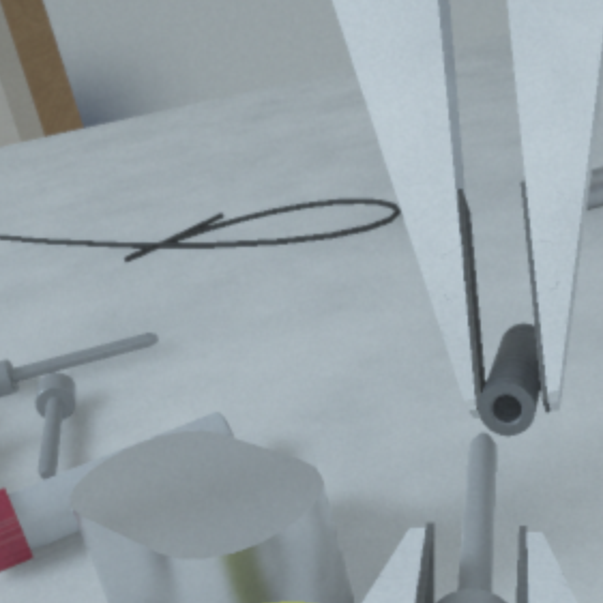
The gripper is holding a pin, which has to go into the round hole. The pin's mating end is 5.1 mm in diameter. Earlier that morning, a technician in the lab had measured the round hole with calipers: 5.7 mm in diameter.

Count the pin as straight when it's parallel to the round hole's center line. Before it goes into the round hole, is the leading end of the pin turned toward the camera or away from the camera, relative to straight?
toward

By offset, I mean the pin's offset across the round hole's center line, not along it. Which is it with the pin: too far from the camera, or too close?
Too far from the camera, 3 mm.

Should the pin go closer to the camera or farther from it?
Closer

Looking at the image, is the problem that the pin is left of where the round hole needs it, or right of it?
It's left of it.

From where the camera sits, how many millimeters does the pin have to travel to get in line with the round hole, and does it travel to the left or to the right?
3 mm, to the right

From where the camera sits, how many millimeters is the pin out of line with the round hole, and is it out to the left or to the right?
3 mm, to the left

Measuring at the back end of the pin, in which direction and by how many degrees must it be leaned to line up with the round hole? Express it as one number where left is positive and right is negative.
+7°
